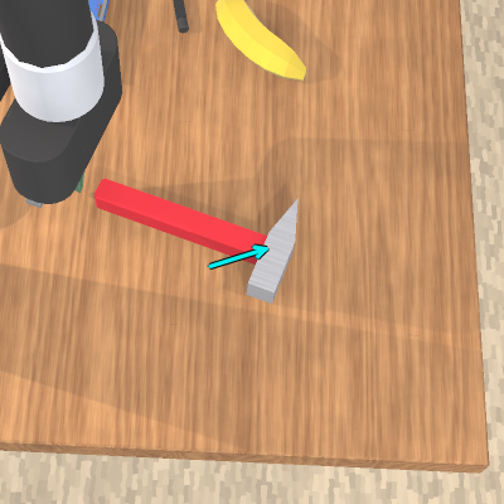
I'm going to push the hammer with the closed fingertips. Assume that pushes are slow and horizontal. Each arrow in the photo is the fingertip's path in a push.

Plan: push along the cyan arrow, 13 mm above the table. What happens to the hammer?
It slides, and turns clockwise by about 15° (seen from above).
